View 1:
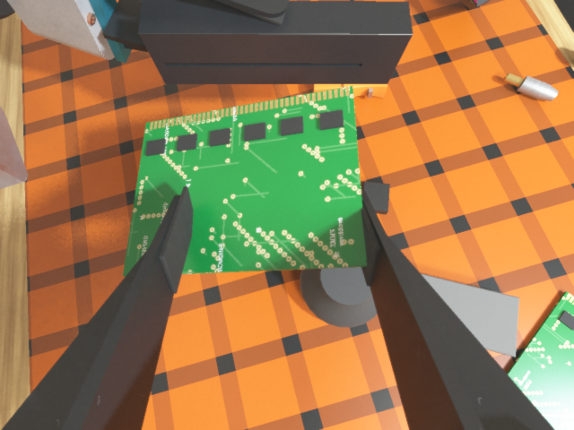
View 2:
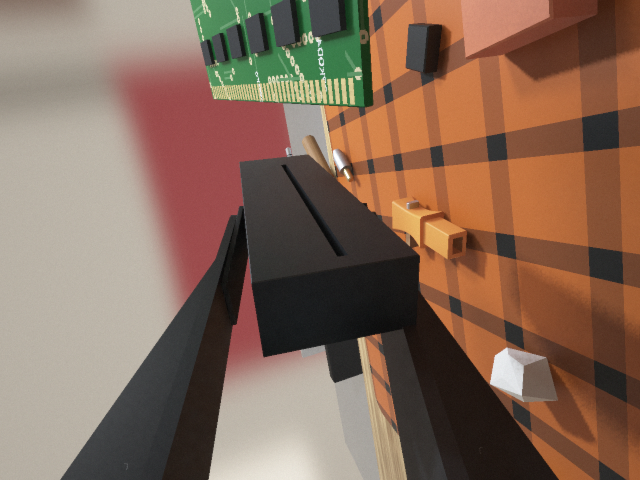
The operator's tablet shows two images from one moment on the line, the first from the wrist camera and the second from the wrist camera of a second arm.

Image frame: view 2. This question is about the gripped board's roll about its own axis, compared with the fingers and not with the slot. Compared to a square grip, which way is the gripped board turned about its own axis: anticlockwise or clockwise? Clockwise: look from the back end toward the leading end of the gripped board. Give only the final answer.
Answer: anticlockwise
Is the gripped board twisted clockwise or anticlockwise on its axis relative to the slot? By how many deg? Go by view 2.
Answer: anticlockwise, 17°
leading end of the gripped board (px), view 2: (261, 101)
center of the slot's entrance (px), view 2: (302, 193)
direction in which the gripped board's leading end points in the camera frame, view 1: [0.00, -0.95, 0.31]
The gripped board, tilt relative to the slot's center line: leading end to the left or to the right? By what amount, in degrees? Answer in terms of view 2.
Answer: right, 4°
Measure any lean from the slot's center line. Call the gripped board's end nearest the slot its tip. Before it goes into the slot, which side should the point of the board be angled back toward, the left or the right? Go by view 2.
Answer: It should be angled back toward the left.
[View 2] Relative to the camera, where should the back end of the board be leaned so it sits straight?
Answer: Away from the camera
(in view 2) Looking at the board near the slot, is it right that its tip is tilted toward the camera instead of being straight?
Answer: No
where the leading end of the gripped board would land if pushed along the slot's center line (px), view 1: (242, 49)
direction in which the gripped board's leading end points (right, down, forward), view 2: [0.12, 0.89, 0.44]
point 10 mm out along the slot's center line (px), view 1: (264, 84)
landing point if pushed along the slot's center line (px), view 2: (274, 206)
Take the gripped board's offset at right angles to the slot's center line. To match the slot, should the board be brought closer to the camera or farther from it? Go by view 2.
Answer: Farther
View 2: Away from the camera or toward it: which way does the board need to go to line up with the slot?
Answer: away
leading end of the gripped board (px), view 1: (241, 106)
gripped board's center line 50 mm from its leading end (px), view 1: (235, 231)
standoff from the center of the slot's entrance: 26 mm
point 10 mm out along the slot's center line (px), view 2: (299, 159)
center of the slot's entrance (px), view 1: (264, 64)
